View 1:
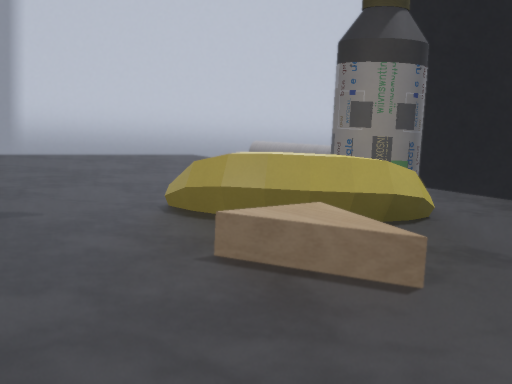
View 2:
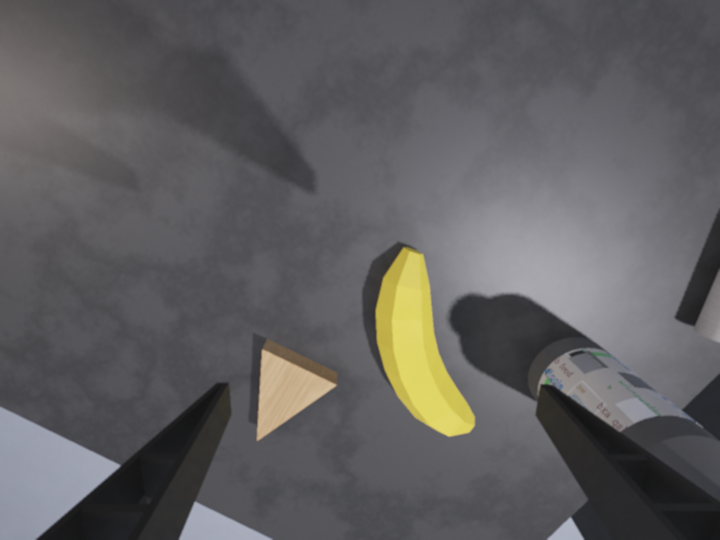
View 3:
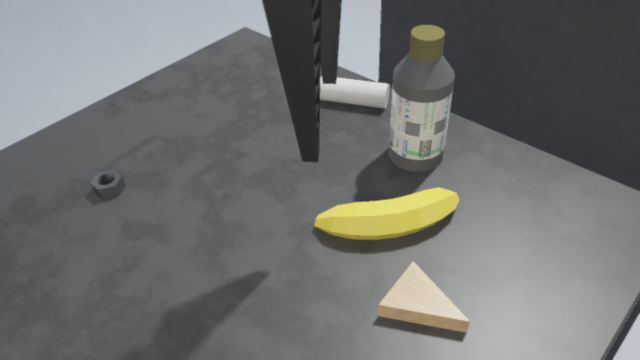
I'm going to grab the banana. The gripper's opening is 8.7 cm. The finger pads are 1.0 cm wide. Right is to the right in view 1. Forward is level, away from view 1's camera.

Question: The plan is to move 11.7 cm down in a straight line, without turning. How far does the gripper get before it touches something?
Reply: All the way
